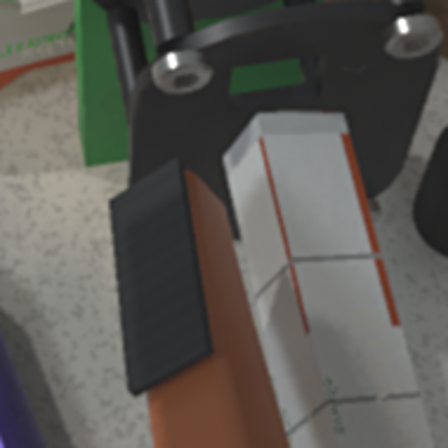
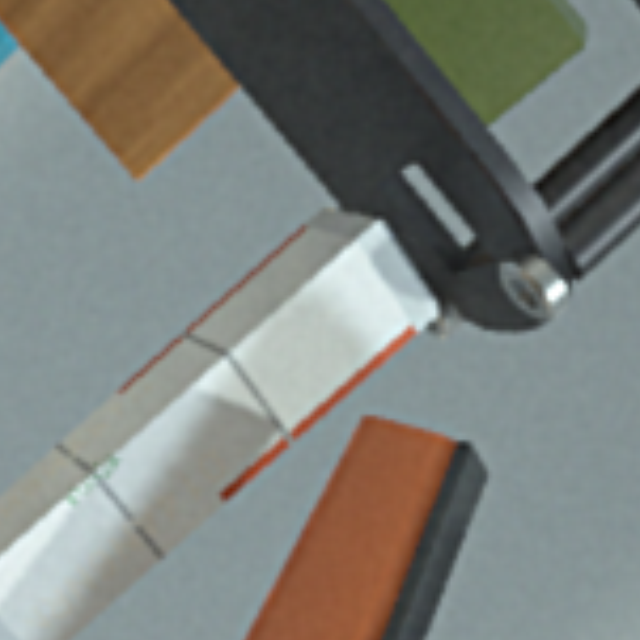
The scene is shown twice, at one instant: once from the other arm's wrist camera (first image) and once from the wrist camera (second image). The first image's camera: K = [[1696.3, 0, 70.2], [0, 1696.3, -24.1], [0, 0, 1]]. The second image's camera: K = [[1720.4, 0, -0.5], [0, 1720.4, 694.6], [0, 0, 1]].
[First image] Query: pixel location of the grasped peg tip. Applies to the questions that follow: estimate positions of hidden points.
(281, 131)
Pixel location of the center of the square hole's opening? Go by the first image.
(276, 83)
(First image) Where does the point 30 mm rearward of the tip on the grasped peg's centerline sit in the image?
(342, 375)
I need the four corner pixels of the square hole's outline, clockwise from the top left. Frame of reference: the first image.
(232, 68), (329, 53), (318, 98), (226, 112)
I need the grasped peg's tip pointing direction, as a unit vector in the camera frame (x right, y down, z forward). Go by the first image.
[-0.16, -0.85, 0.50]
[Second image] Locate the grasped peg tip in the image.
(384, 255)
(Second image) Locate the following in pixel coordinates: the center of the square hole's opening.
(434, 221)
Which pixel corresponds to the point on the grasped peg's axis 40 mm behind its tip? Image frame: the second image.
(65, 539)
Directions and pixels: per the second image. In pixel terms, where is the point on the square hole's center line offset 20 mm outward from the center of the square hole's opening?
(277, 366)
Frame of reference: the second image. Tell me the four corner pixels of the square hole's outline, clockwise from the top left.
(377, 182), (415, 164), (495, 261), (452, 273)
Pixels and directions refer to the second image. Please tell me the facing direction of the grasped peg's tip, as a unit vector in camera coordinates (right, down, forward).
[0.75, -0.66, -0.04]
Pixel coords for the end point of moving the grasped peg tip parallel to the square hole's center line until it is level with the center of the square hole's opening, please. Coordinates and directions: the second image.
(431, 212)
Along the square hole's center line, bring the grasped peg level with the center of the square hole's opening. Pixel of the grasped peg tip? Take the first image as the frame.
(270, 88)
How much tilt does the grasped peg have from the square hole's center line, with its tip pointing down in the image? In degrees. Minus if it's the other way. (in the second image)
+1
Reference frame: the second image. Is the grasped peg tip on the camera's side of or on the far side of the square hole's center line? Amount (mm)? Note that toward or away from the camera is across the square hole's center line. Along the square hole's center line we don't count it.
Camera's side, 0.8 mm
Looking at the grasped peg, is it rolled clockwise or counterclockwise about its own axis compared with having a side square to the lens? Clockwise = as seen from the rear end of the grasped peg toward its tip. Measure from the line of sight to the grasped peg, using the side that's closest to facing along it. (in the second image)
Clockwise
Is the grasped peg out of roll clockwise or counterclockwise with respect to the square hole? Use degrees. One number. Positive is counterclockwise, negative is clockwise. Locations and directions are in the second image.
-17
